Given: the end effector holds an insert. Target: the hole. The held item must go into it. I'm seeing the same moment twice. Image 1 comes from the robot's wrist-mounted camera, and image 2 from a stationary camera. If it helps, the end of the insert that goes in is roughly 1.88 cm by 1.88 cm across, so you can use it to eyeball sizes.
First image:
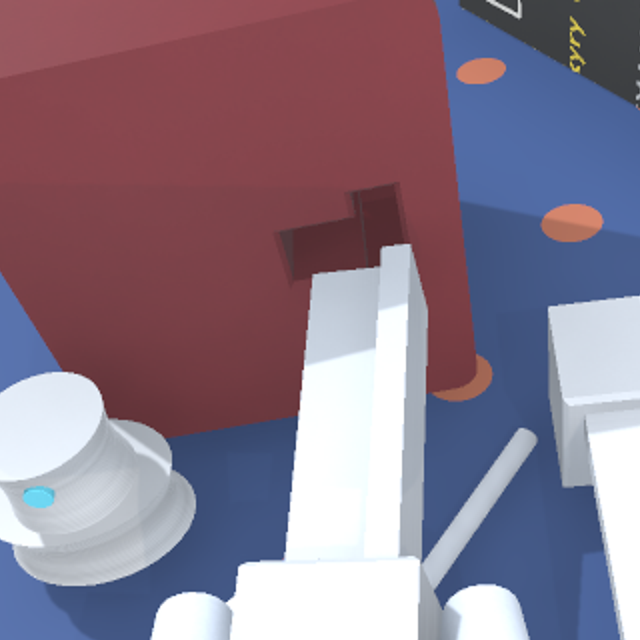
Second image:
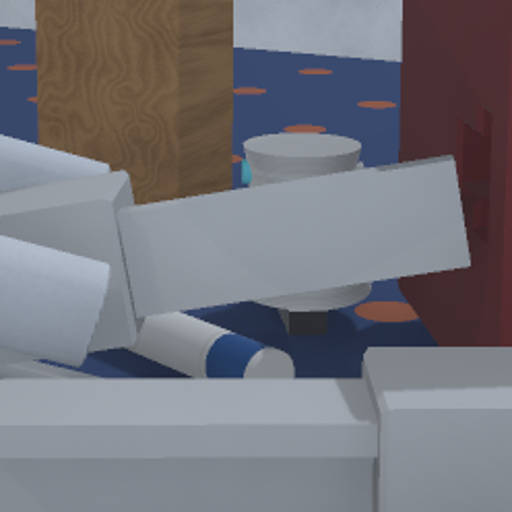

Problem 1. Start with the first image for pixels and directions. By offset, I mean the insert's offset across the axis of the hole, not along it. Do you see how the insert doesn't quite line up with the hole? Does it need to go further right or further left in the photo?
It needs to go further left.
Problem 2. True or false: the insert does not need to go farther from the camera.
True
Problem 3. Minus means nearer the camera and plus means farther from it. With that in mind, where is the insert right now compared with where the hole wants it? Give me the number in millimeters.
+5.7 mm
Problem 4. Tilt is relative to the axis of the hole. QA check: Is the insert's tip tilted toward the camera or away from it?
The tip is tilted 11° toward the camera.
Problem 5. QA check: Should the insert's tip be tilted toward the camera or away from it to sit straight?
The tip should be tilted 11° away from the camera.
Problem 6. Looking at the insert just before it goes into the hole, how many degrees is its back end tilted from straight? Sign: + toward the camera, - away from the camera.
-11°
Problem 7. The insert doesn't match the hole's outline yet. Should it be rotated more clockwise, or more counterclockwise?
It should be rotated more clockwise.
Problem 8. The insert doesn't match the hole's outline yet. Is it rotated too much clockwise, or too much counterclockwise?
It's rotated too much counterclockwise.
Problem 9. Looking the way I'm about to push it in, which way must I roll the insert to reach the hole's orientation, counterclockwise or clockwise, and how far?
Clockwise, 3°.
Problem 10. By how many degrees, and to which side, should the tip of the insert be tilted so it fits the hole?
8° to the left
